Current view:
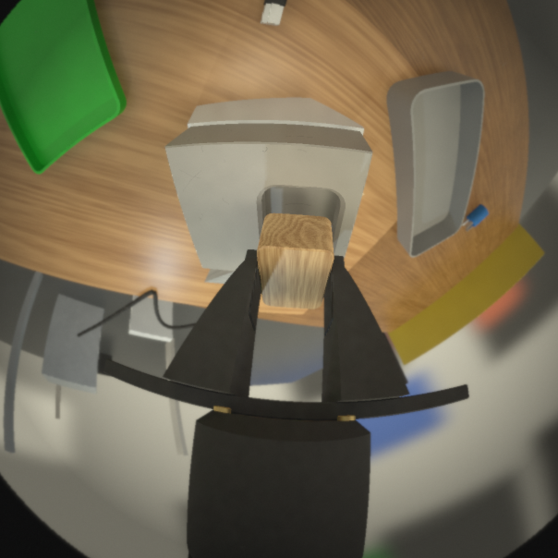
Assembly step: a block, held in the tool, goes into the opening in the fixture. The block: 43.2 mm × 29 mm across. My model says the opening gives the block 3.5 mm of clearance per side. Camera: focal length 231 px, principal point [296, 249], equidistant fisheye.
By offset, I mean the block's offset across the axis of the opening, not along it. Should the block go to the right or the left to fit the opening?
It should go to the right.
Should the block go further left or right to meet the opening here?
right
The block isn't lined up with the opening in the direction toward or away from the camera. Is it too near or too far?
Too far
